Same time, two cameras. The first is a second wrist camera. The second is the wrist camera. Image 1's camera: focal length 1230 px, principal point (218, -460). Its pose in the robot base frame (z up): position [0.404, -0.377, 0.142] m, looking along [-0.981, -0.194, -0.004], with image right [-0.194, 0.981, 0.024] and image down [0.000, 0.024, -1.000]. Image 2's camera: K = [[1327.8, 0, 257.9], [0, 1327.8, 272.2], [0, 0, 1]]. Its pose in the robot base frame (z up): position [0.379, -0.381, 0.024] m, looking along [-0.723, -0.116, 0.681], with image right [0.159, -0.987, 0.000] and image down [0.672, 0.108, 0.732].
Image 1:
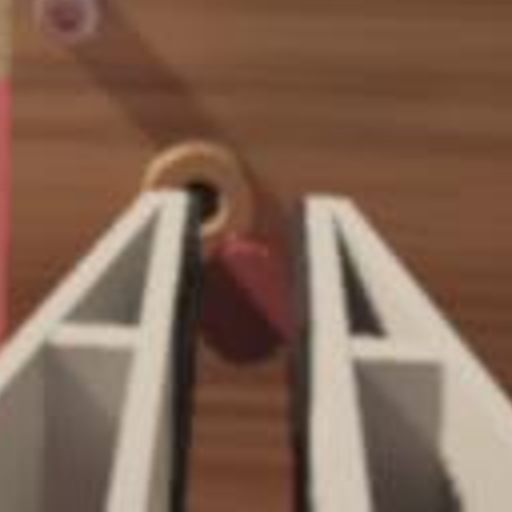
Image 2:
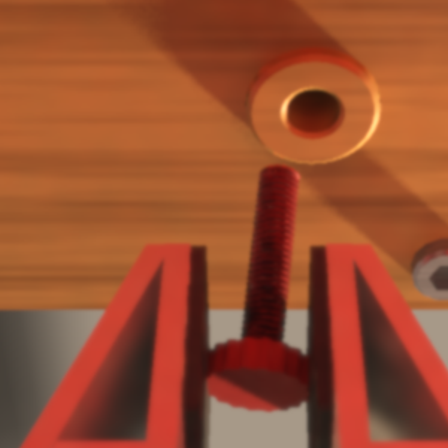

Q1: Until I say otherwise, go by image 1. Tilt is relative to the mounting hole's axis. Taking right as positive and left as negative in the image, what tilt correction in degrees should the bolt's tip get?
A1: 5°
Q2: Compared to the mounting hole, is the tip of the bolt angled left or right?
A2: Left.
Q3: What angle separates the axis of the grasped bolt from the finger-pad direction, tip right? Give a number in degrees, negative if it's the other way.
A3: -5
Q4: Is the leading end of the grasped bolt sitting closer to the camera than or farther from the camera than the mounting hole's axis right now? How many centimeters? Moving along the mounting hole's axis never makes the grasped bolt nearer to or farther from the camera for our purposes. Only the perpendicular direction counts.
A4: 0.0 cm
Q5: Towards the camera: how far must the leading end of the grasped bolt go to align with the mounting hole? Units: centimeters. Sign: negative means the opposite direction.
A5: 0.0
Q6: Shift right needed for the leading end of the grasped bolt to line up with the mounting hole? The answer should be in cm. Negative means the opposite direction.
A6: -0.3
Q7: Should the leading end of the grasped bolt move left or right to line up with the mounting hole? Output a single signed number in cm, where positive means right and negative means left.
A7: -0.3
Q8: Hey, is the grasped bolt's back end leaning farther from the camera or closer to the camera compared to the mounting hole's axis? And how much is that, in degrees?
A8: Closer, 19°
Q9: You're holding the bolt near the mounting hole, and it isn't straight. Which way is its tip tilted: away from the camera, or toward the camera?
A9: away
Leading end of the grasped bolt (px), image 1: (226, 249)
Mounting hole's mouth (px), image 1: (198, 205)
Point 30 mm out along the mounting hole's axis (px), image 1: (174, 463)
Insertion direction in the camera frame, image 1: [0.04, 0.00, 1.00]
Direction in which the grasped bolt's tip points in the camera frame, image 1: [-0.07, 0.31, 0.95]
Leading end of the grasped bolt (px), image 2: (279, 174)
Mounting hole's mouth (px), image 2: (313, 113)
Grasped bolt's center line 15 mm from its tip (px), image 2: (259, 363)
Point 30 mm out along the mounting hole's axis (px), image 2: (328, 413)
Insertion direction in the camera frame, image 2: [0.00, -0.68, 0.73]
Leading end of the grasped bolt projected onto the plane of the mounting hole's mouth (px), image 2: (278, 117)
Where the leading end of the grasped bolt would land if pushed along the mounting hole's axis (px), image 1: (229, 203)
